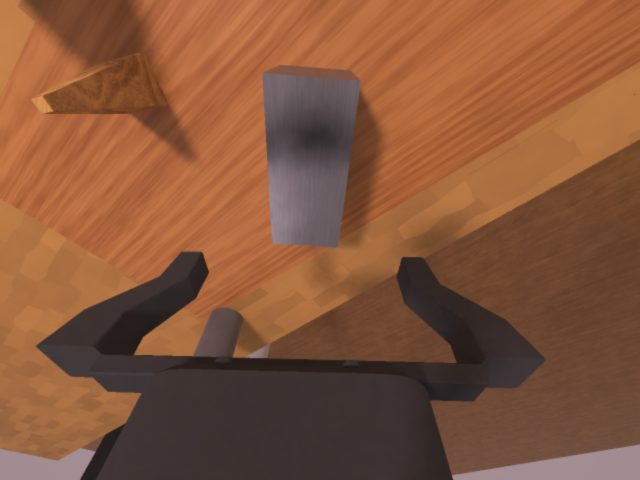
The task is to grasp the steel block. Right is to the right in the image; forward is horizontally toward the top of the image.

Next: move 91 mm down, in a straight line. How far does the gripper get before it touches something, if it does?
All the way
